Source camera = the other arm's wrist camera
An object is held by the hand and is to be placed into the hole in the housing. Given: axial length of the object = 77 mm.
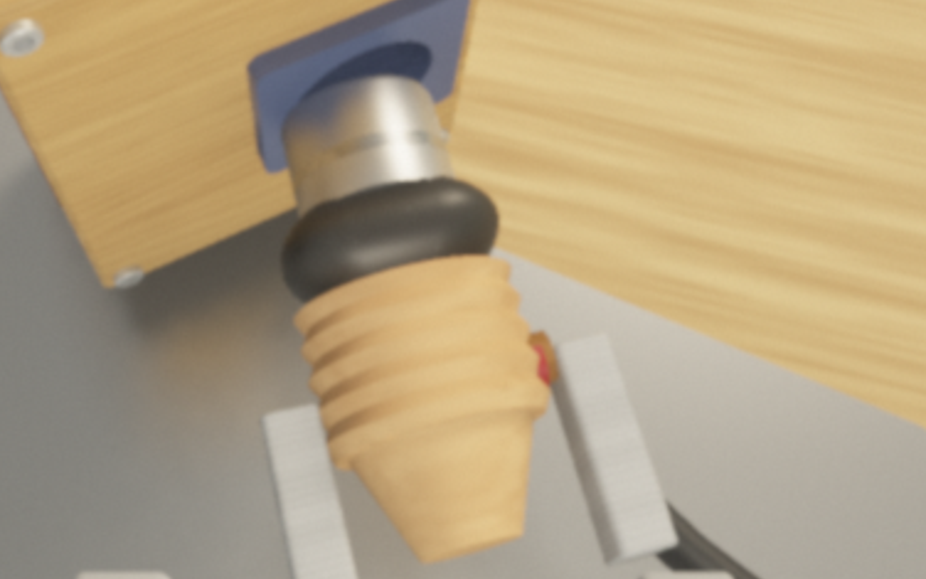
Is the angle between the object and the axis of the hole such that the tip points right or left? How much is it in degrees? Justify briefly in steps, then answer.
Tip at [354, 112]
50 mm back along its center line: [426, 380]
If it were straight, that would be at [487, 358]
The difference has a component of 63.4 px left
At about 6.1 px/mm, that's 63.4 / 6.1 = 10.4 mm
Its tail end leans asin(10.4 / 50) = 12° that way, so its tip points right
Final answer: 12 degrees right

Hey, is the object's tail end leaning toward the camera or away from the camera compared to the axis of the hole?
Toward

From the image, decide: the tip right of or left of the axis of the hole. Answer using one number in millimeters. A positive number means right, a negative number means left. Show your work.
Tip at [354, 112], hole at [363, 89]
Gap along the axis ≈ 3.4 mm
Pushed straight in, it lands at [346, 98]
Its miss has a component of 19.3 px left
Scale that way ≈ 5.45 px/mm
Offset = 19.3 / 5.45 = 3.5 mm
Final answer: -3.5

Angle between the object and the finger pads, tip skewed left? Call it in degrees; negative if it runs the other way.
0

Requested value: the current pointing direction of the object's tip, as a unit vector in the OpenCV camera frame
[-0.24, -0.86, 0.46]

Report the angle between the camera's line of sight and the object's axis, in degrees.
65
